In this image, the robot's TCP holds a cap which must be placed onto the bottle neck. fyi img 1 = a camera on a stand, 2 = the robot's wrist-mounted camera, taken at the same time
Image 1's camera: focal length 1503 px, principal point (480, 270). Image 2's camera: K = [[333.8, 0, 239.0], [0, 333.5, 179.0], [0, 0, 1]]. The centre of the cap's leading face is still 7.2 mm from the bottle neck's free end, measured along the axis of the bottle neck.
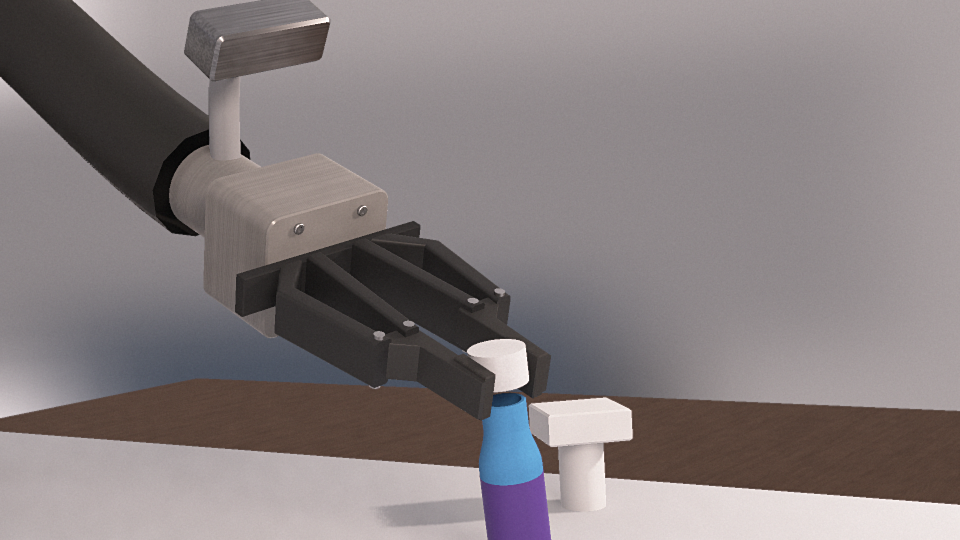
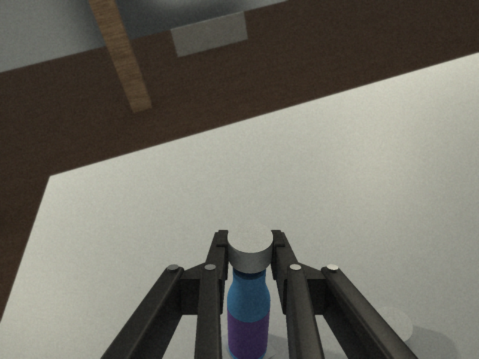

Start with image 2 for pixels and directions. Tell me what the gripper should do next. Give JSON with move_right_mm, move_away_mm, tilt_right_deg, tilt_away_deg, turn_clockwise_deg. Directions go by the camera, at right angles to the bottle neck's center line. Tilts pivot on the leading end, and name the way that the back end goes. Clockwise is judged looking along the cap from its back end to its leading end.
{"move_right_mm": -0.1, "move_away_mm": 0.1, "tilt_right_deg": 0, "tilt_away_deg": 0, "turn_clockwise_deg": 0}
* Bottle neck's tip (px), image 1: (502, 400)
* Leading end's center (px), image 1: (500, 382)
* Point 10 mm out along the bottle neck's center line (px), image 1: (499, 375)
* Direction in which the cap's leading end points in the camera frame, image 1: [0.11, 0.96, 0.24]
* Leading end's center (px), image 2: (249, 256)
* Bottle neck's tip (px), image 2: (249, 266)
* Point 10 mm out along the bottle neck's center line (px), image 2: (249, 252)
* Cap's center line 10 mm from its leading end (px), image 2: (250, 242)
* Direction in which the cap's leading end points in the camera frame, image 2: [0.00, 0.84, 0.54]
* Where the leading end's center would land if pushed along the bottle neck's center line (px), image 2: (249, 266)
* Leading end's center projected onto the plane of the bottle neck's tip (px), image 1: (502, 400)
